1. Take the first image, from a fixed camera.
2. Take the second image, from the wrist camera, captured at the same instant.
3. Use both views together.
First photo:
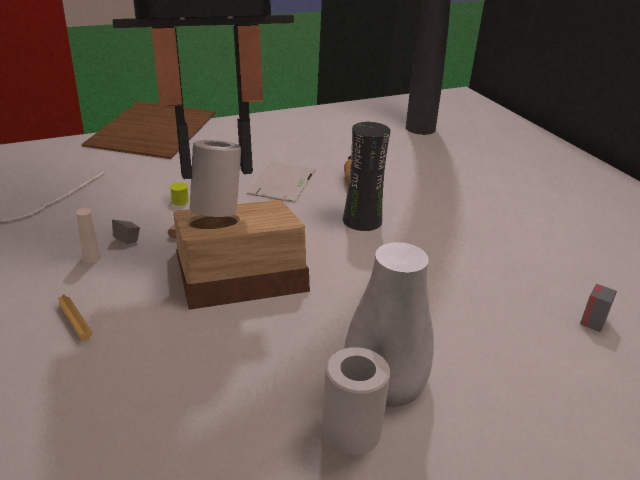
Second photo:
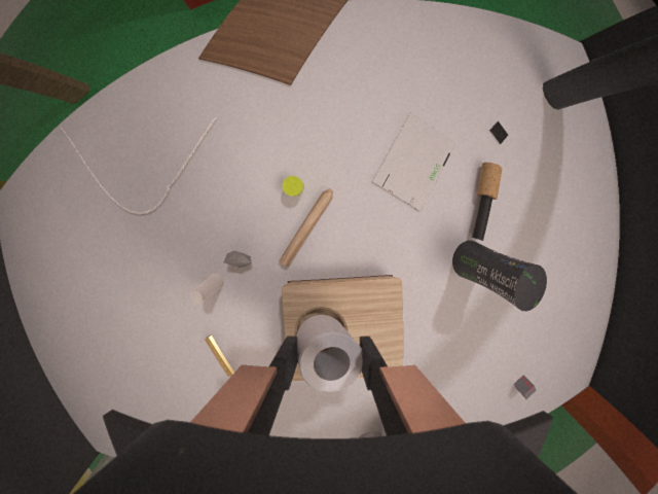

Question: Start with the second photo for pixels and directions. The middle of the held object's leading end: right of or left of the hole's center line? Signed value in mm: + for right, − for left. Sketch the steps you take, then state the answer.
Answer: Leading end at (321, 338), hole at (321, 333)
Gap along the axis ≈ 9.6 mm
Pushed straight in, it lands at (321, 335)
Its miss has a component of 0.6 px right
Scale that way ≈ 1.25 px/mm
Offset = 0.6 / 1.25 = 0.5 mm
Answer: +0.5

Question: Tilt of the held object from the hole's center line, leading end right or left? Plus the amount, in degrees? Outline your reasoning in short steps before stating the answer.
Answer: Leading end at (321, 338)
50 mm back along its center line: (330, 361)
If it were straight, that would be at (318, 362)
The difference has a component of 12.0 px right
At about 1.73 px/mm, that's 12.0 / 1.73 = 6.9 mm
Its tail end leans asin(6.9 / 50) = 8° that way, so its leading end points left
Answer: Left, 8 deg

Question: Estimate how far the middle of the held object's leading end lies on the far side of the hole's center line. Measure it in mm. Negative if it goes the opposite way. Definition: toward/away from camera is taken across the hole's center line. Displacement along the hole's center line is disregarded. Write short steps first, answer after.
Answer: The second photo: leading end at (321, 338), hole at (321, 333)
The first photo: leading end at (213, 210), hole at (213, 220)
Let g be the gap along the axis, d the offset away from the second photo's camera, and s the offset to the right in the second photo
s ≈ 0.5 mm
In the second photo it looks 4.5 mm out along the axis: 0.26 g + 0.97 d = 4.5
In the first photo it looks 8.5 mm out along the axis: 0.95 g - 0.3 d - 0.01 s = 8.5
Solving: g = 9.6 mm, d = 2.1 mm
Answer: +2.1
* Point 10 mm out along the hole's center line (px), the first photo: (212, 209)
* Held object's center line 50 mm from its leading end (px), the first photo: (217, 149)
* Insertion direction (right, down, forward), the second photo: [0.03, 0.03, 1.00]
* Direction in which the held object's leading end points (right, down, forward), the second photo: [-0.11, 0.04, 0.99]
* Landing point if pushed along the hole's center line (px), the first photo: (214, 221)
